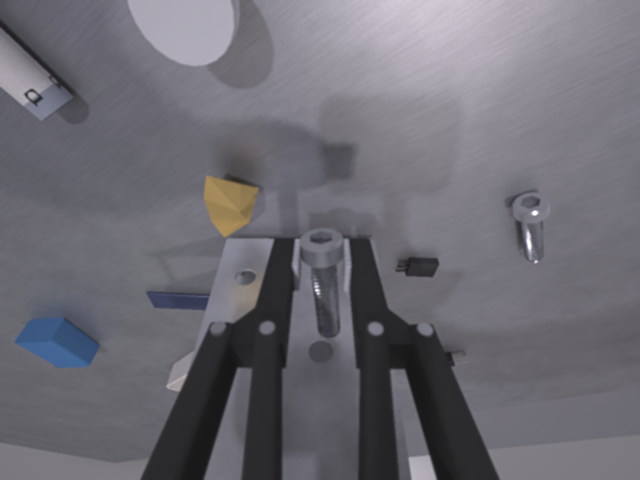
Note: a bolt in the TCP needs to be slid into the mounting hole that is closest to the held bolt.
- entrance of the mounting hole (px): (320, 350)
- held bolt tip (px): (329, 330)
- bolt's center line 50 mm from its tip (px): (322, 249)
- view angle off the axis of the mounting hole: 24.5 deg
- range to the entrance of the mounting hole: 17.6 cm
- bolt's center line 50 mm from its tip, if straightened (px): (331, 269)
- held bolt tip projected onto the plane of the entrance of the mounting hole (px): (328, 339)
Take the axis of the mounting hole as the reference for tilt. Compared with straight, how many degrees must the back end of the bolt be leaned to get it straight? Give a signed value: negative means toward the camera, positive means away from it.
-14.4°
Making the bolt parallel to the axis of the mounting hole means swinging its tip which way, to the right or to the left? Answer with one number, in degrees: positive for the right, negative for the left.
-4.9
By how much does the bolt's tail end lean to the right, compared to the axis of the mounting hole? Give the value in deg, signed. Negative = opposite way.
-4.9
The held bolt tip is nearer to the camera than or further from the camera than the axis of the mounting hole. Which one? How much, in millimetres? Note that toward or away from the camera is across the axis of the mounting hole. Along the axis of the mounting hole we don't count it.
further, 6.3 mm
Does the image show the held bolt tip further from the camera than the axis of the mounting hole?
yes
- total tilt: 15.2 deg
